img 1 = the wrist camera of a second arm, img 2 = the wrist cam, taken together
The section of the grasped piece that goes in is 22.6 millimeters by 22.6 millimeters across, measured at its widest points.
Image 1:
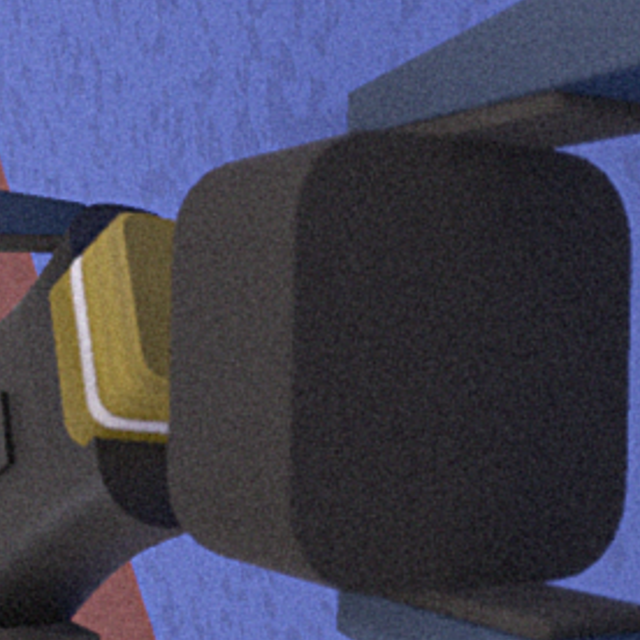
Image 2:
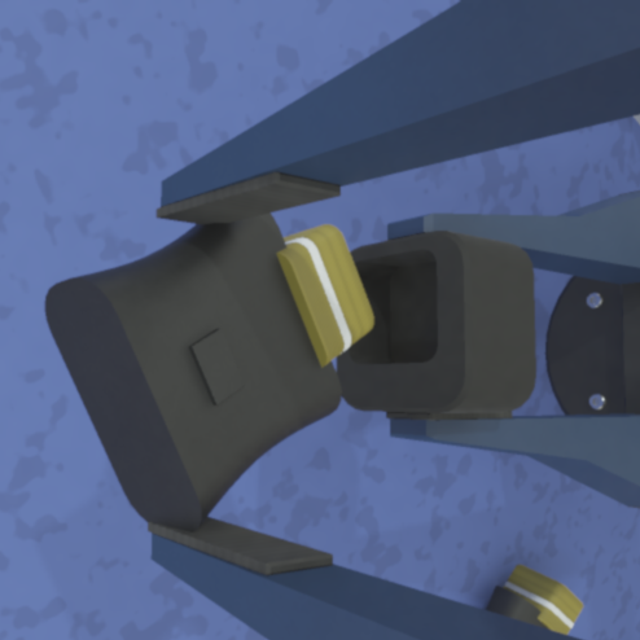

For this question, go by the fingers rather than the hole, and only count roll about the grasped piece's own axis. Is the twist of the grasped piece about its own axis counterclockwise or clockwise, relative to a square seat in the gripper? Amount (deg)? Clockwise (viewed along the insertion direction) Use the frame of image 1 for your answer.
counterclockwise, 8 deg
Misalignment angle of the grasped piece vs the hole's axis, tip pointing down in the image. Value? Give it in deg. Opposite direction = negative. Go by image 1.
-26
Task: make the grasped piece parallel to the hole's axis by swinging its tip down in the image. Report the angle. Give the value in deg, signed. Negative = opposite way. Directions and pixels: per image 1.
26
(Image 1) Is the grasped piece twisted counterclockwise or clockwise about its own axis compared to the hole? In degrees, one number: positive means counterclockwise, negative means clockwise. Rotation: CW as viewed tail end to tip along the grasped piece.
4
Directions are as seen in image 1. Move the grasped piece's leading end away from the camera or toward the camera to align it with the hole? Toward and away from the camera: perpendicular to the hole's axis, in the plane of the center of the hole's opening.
away
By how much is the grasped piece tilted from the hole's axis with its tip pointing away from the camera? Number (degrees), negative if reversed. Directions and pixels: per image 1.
10
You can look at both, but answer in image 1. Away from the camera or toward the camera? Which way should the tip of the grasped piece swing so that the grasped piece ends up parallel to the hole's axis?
toward
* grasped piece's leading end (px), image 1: (212, 302)
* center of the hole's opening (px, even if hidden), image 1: (339, 326)
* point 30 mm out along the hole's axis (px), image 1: (205, 329)
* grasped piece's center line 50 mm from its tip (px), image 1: (29, 467)
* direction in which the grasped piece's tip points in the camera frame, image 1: [0.55, -0.44, -0.71]
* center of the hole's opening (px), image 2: (390, 309)
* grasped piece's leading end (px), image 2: (313, 285)
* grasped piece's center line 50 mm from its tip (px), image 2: (143, 396)
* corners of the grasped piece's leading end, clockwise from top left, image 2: (255, 248), (338, 222), (377, 326), (292, 341)
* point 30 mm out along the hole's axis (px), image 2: (289, 299)
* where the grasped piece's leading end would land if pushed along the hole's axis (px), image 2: (396, 295)
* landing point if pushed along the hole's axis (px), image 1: (326, 296)
